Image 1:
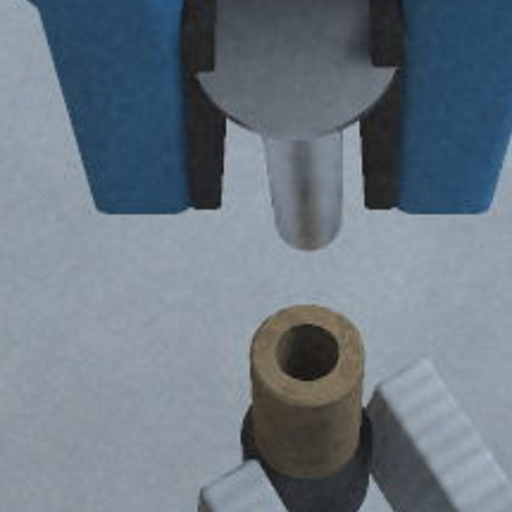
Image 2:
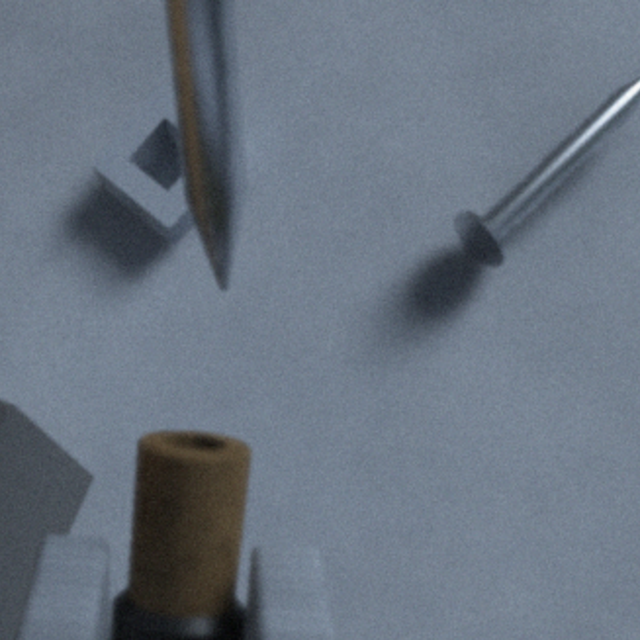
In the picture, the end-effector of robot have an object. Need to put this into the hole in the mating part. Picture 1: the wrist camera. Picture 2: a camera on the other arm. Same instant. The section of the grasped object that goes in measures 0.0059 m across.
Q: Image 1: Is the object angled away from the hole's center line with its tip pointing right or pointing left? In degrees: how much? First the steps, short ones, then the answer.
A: Tip at [310, 246]
30 mm back along its center line: [302, 131]
If it were straight, that would be at [312, 22]
The difference has a component of 9.5 px left
At about 13.46 px/mm, that's 9.5 / 13.46 = 0.7 mm
Its tail end leans asin(0.7 / 30) = 1° that way, so its tip points right
Final answer: Right, 1°
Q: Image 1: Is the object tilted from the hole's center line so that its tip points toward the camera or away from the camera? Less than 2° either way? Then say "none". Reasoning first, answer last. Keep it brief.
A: If it were straight, the object would be seen about 34° from end-on
It's seen about 16° from end-on
Its tail end leans 34 - 16 = 18° toward the camera, so its tip points away from the camera
Final answer: Away
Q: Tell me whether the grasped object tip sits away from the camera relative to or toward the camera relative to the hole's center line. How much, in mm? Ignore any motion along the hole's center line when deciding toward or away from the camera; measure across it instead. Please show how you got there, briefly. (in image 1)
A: Image 1: tip at [310, 246], hole at [307, 352]
Image 2: tip at [224, 289], hole at [195, 442]
Let g be the gap along the axis, d the offset away from image 1's camera, and s the offset to the right in image 1
s ≈ 0.2 mm
In image 1 it looks 9.7 mm out along the axis: 0.5 g + 0.87 d = 9.7
In image 2 it looks 15.1 mm out along the axis: 0.98 g + 0.19 d - 0.11 s = 15.1
Solving: g = 14.9 mm, d = 2.6 mm
Final answer: Away, 2.6 mm
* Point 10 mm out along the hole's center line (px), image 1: [307, 298]
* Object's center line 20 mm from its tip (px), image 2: [204, 62]
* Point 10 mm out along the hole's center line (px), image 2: [204, 342]
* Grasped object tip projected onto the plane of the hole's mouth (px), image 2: [210, 439]
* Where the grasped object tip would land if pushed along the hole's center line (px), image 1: [309, 330]
